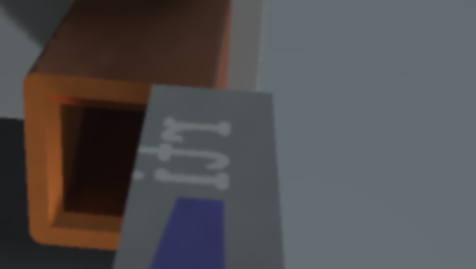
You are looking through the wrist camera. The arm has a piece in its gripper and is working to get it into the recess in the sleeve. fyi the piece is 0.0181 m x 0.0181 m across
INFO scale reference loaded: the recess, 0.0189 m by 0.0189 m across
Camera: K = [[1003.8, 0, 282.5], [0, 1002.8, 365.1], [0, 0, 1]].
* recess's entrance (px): [118, 169]
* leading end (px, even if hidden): [210, 143]
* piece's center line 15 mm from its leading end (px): [207, 183]
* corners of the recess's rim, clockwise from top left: [57, 108], [178, 119], [174, 227], [61, 217]
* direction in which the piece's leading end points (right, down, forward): [-0.03, -0.57, 0.82]
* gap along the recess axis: 1.6 mm
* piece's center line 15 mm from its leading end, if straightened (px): [203, 183]
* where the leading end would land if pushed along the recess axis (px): [210, 139]
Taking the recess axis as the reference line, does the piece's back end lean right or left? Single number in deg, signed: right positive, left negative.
2
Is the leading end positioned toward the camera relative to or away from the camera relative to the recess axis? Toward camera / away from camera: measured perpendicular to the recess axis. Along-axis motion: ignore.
toward
